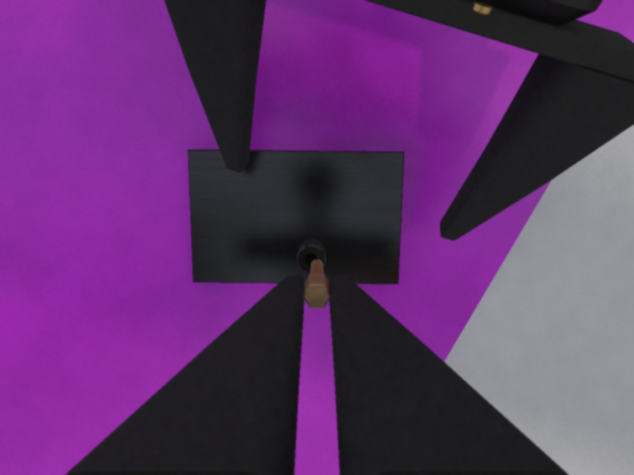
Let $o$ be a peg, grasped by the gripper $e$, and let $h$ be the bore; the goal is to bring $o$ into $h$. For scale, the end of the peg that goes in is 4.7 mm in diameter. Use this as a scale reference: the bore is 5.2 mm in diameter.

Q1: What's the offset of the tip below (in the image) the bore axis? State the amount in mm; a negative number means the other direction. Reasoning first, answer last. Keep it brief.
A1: Tip at x=317, y=265, bore at x=311, y=259
Gap along the axis ≈ 0.7 mm
Pushed straight in, it lands at x=317, y=264
Its miss has a component of 5.5 px down in the image
Scale that way ≈ 2.49 px/mm
Offset = 5.5 / 2.49 = 2.2 mm
=> +2.2
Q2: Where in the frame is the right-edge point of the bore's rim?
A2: x=317, y=259
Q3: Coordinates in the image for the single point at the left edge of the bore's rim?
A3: x=304, y=259
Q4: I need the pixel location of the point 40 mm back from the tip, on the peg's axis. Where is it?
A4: x=317, y=295
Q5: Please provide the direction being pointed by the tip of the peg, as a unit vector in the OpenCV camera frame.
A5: [0.00, -0.14, 0.99]
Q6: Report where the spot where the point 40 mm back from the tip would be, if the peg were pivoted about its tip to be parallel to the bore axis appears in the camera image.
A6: x=317, y=295
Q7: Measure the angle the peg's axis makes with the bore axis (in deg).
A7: 0°
